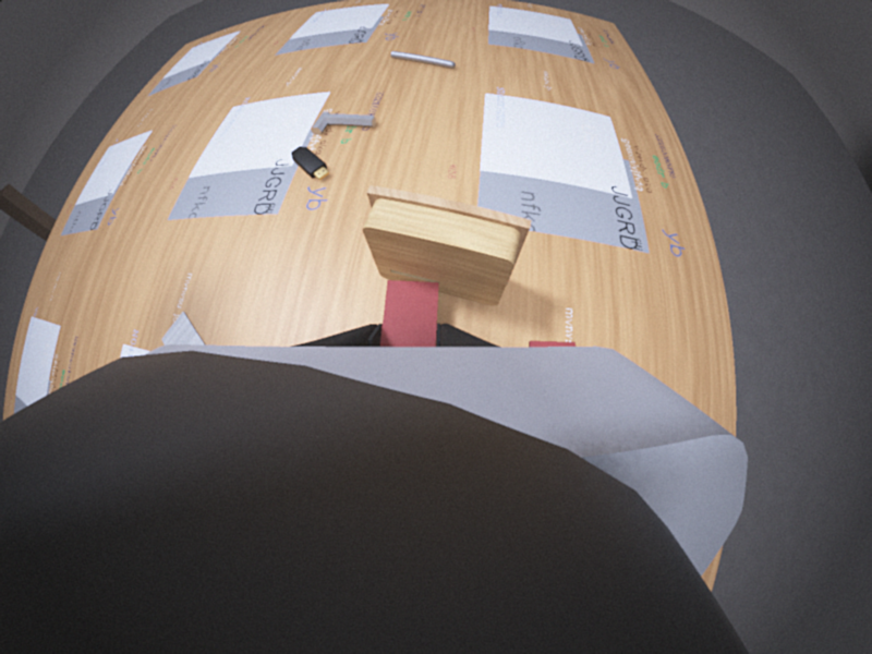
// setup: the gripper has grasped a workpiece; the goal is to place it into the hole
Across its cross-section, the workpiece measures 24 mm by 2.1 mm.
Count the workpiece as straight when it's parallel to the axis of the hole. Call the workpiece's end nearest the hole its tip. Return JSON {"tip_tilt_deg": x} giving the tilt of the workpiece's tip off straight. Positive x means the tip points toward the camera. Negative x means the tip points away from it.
{"tip_tilt_deg": -3}
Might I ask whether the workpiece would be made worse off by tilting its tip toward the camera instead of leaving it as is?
No
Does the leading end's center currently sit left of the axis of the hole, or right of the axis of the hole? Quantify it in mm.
0.1 mm right
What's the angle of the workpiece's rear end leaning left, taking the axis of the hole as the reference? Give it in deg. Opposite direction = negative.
-13
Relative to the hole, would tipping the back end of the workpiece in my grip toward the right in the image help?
No
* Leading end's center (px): (413, 282)
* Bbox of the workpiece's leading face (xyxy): [387, 280, 438, 284]
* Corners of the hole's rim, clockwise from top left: (389, 269), (439, 281), (440, 284), (390, 272)
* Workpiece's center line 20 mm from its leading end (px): (409, 322)
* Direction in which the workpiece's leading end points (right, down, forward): [0.05, -0.96, 0.29]
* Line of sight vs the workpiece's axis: 65 deg
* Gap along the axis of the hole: 2.8 mm
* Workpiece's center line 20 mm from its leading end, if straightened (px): (399, 321)
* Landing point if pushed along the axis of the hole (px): (414, 276)
